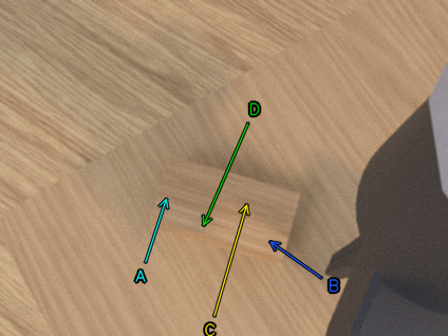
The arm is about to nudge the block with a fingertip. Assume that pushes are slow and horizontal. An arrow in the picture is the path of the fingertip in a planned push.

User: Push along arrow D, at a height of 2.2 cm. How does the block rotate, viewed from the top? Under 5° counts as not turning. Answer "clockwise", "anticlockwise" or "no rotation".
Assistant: anticlockwise
